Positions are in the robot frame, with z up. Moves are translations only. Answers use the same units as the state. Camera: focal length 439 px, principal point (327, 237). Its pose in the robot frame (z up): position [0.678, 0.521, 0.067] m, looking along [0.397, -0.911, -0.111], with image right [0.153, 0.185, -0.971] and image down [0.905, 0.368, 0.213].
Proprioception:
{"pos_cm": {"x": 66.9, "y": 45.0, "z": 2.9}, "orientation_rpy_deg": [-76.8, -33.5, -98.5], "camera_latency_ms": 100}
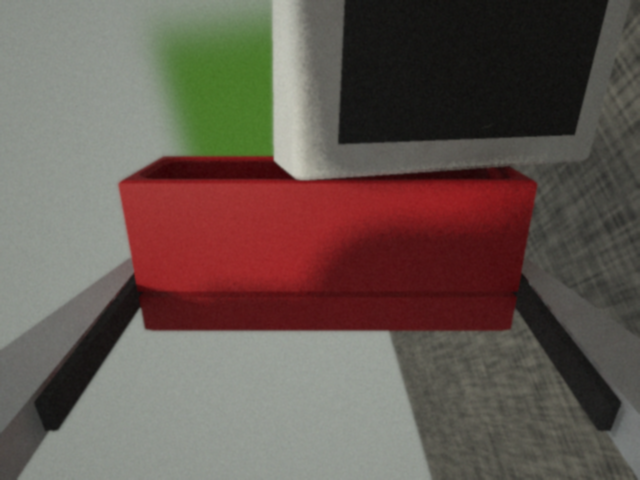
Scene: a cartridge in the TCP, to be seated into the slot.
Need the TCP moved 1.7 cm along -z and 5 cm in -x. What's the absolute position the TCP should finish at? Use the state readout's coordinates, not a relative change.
{"x": 61.9, "y": 45.0, "z": 1.2}

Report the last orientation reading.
[-76.8, -33.5, -98.5]
